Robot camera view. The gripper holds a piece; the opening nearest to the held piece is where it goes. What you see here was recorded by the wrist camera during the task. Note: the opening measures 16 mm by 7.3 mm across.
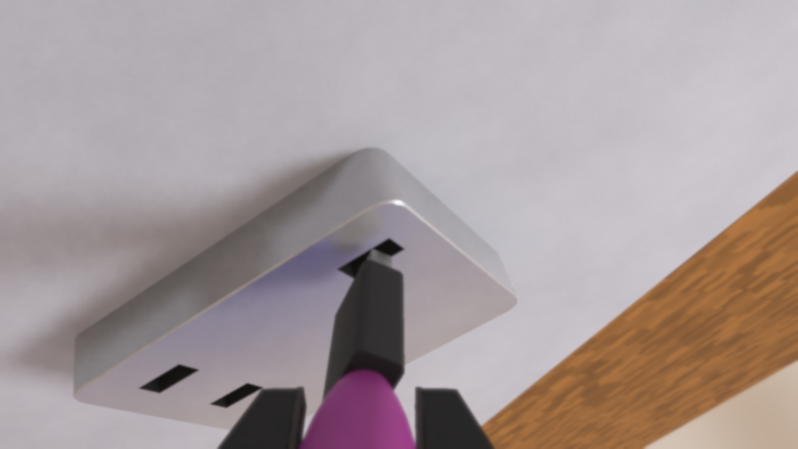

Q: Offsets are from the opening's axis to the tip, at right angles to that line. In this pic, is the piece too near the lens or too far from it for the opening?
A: Too near

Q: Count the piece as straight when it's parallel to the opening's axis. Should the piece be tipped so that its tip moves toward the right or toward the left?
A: Its tip should move toward the left.

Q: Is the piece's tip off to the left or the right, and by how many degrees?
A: The right, 10.8°

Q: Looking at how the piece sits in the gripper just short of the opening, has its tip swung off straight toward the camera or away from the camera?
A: Its tip has swung 28.4° away from the camera.

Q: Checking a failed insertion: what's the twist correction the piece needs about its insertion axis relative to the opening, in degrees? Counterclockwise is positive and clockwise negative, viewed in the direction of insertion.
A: -29.2°

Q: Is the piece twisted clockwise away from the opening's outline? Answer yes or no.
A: No

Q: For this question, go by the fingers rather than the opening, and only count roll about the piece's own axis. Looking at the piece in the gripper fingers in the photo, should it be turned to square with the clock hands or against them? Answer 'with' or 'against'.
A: against

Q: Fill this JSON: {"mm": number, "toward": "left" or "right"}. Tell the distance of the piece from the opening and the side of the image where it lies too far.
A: {"mm": 1.2, "toward": "left"}

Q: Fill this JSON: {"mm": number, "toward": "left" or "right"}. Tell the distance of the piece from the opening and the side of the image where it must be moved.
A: {"mm": 1.2, "toward": "right"}
